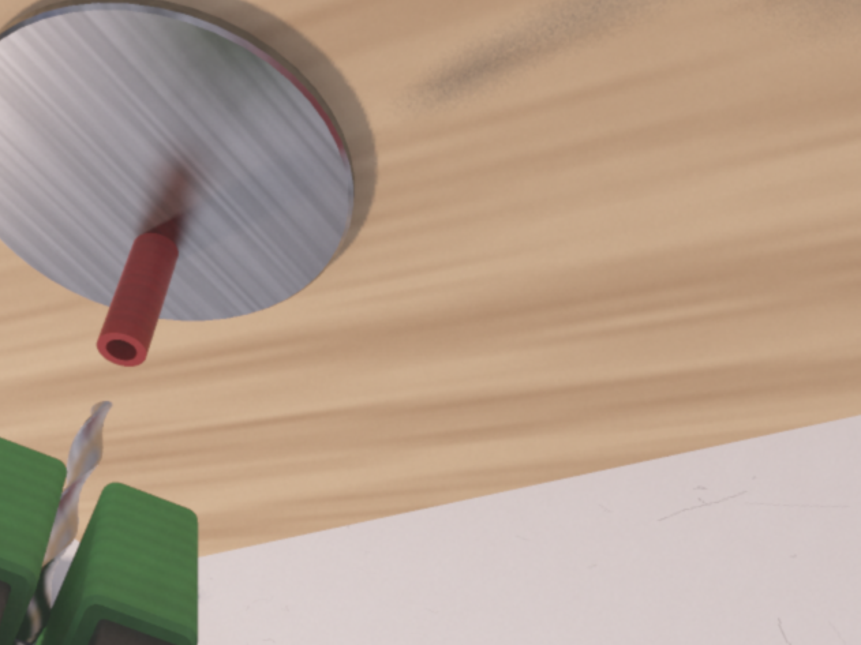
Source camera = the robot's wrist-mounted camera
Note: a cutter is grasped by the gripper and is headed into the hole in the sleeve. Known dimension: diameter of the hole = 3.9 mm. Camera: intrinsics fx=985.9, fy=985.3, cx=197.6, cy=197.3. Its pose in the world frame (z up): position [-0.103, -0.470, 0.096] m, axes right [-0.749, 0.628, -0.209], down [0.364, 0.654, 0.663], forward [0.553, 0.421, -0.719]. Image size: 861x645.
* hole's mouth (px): (121, 350)
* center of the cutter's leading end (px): (101, 407)
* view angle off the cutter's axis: 57°
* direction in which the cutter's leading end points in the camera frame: [0.21, -0.66, 0.72]
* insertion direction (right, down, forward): [0.21, -0.66, 0.72]
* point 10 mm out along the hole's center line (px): (98, 418)
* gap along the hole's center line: 8 mm
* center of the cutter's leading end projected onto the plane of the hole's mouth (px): (121, 350)

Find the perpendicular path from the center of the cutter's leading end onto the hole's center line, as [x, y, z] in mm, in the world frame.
[0.0, 0.0, 0.0]

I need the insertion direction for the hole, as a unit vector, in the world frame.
[0.00, 0.00, -1.00]

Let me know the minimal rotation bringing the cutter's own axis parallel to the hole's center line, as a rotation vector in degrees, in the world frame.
[0, 0, 0]

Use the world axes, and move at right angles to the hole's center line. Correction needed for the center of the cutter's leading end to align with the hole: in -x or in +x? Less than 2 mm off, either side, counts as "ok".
ok
